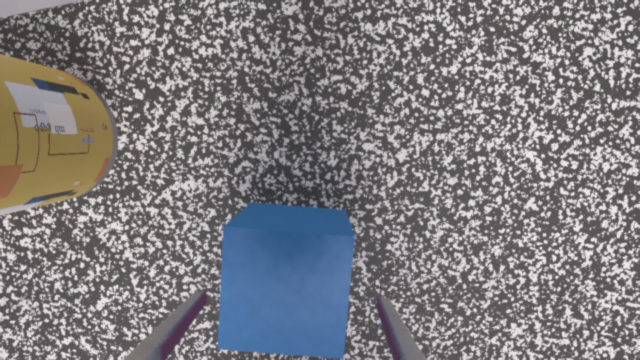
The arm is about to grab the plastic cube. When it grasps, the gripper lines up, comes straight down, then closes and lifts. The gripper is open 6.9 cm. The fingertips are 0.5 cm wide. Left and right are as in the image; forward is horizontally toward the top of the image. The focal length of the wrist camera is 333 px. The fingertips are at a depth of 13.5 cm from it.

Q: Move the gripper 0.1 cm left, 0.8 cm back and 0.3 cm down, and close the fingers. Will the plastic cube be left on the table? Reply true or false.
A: true
